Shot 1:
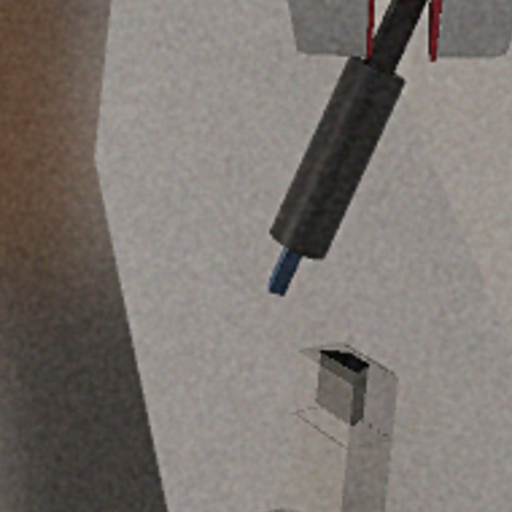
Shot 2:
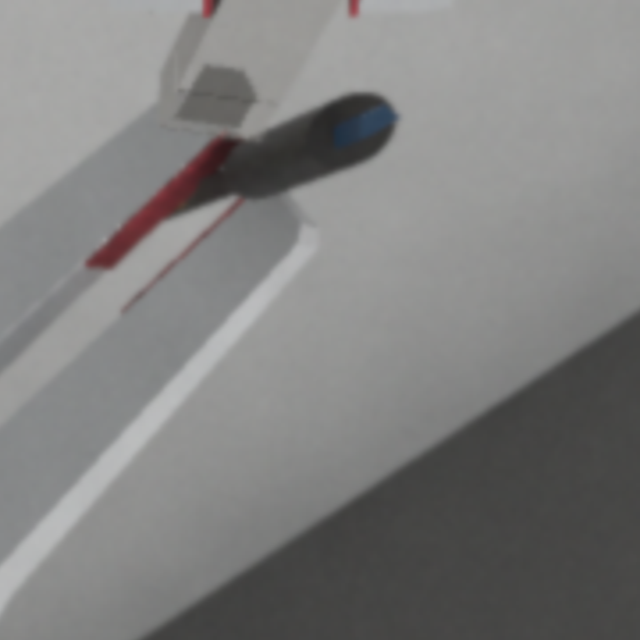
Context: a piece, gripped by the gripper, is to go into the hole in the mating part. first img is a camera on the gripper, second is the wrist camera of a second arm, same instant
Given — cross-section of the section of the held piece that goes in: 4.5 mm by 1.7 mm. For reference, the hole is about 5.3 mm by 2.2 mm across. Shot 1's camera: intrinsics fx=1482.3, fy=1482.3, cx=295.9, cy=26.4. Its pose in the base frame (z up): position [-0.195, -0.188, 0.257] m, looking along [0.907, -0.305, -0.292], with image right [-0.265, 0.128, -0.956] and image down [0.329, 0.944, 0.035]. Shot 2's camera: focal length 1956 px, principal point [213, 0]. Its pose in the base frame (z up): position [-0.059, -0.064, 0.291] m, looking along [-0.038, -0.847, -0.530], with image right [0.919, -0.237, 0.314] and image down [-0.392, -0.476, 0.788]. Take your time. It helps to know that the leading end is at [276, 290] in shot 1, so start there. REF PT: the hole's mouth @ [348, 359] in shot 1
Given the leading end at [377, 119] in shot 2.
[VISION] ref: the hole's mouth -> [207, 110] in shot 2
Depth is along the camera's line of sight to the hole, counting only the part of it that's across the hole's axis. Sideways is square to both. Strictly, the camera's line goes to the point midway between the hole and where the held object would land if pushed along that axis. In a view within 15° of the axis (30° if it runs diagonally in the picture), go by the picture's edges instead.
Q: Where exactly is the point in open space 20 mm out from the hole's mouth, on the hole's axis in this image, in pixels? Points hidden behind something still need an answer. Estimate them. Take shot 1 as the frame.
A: [370, 138]

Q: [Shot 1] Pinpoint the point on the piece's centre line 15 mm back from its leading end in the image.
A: [340, 149]

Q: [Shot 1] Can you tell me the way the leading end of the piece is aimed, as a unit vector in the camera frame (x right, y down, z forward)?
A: [-0.41, 0.91, 0.06]

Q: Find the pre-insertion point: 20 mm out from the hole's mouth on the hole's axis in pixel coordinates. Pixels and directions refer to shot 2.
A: [147, 225]

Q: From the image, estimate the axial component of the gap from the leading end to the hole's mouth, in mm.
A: 1.1 mm

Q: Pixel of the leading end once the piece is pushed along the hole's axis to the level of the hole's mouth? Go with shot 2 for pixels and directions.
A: [382, 112]

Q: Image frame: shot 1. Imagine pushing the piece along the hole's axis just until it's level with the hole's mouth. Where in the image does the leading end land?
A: [275, 301]

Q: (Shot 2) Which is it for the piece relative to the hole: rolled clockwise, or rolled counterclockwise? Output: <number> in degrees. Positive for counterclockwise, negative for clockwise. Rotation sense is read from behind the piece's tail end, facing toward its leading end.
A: -35

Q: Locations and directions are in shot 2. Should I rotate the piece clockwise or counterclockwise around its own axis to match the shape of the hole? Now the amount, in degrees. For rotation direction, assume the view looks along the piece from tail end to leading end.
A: Counterclockwise, 35°

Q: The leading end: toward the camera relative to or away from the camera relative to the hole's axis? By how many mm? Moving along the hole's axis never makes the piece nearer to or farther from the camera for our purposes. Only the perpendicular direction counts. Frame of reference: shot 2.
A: Away, 8.8 mm

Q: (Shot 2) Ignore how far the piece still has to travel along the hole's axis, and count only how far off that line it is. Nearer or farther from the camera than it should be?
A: farther

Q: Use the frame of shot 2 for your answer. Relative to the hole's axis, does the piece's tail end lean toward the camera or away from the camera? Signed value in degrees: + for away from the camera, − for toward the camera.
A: 14

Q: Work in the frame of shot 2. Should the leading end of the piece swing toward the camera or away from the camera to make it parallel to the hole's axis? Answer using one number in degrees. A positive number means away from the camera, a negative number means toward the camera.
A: 14

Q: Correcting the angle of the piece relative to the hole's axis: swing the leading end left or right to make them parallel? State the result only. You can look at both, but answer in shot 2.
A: Left

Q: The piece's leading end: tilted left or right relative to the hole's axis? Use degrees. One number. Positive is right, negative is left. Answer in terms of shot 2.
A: 15

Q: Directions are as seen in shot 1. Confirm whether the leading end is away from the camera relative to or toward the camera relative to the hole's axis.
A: Away

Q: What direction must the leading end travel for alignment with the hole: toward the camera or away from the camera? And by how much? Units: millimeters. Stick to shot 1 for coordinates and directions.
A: Toward, 13.1 mm
